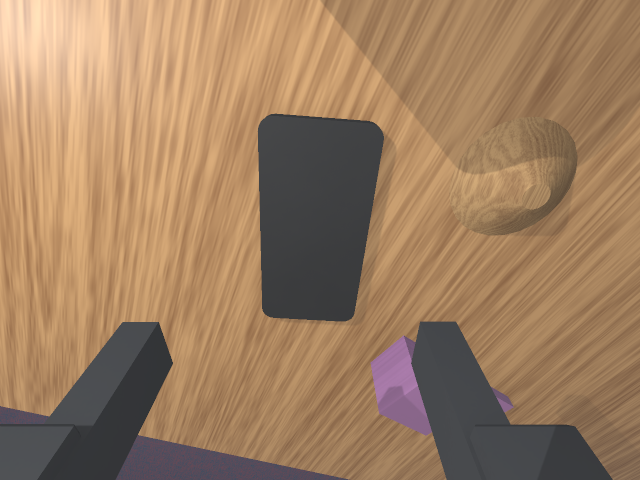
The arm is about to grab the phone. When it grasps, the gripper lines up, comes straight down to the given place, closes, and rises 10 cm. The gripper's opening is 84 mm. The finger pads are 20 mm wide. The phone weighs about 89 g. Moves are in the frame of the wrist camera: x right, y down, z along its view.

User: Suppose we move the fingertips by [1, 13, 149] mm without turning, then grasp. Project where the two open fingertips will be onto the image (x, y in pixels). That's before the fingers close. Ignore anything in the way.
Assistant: [257, 297] and [359, 297]

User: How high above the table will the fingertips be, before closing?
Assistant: 3 mm

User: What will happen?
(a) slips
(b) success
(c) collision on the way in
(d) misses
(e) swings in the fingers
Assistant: b

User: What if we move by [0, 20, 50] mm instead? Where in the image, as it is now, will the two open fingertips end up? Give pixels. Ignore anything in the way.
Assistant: [216, 348] and [384, 348]

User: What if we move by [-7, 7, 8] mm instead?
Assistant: [158, 356] and [390, 356]
